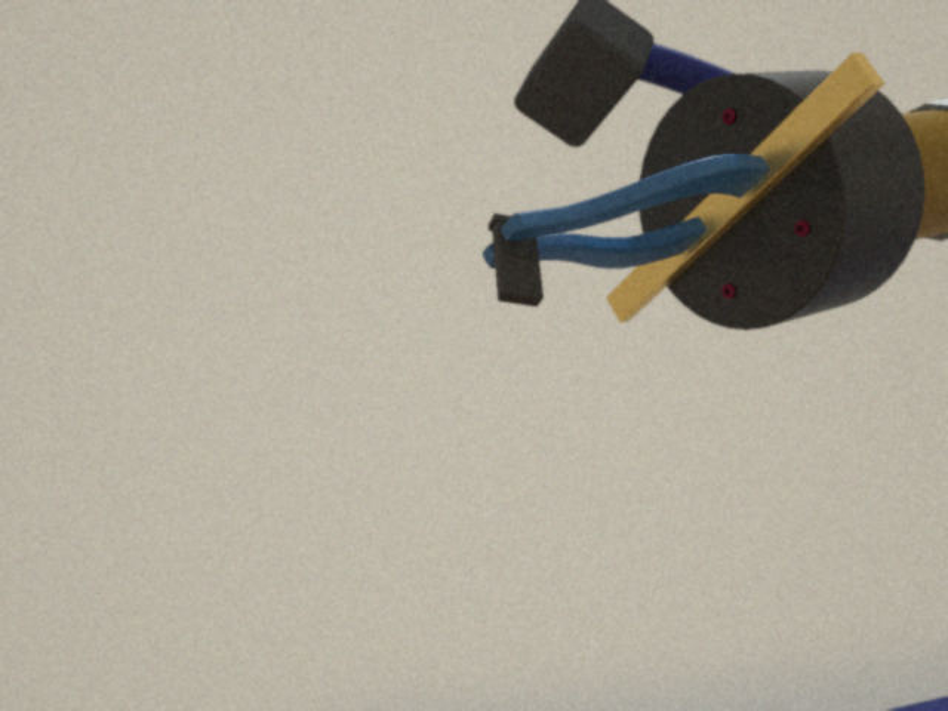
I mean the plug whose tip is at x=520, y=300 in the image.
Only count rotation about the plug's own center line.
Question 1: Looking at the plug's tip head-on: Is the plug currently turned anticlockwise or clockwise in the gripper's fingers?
anticlockwise
